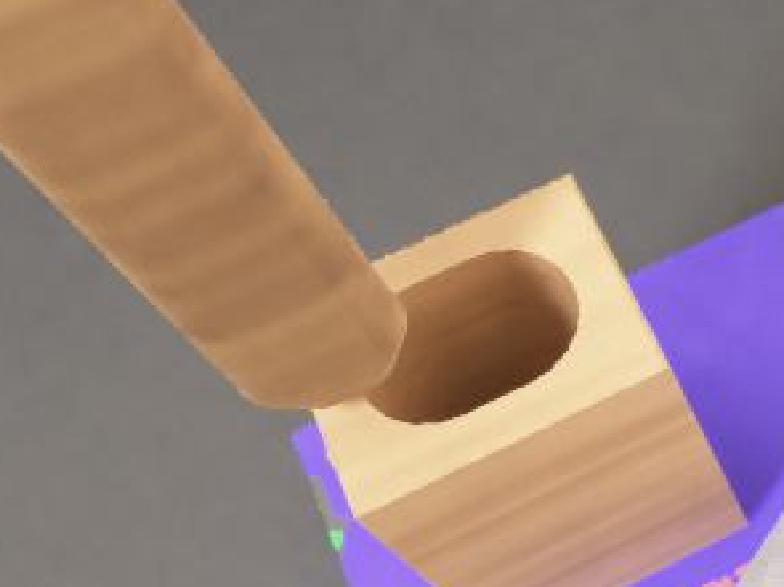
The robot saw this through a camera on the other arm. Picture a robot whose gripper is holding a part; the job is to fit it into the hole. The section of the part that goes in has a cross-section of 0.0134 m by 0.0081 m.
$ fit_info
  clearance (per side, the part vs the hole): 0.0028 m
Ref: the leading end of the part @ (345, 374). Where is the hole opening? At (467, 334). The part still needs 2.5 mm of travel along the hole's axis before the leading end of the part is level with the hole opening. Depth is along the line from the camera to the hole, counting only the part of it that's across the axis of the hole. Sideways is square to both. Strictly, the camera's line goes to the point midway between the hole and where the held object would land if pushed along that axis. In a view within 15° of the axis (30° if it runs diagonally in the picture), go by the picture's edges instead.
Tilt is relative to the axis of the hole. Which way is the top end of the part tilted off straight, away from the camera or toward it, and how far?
Away from the camera, 5.8 degrees

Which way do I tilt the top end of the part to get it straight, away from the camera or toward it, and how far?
Toward the camera, 5.8 degrees

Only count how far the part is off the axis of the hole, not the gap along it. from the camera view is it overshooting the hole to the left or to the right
to the left

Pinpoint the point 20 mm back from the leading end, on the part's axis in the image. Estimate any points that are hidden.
(217, 224)

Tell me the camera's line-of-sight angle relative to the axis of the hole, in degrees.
33.9

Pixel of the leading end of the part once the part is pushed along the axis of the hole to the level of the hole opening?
(358, 387)

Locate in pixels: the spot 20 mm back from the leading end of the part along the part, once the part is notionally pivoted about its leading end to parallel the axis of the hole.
(225, 246)

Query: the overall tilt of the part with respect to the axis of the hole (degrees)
6.0
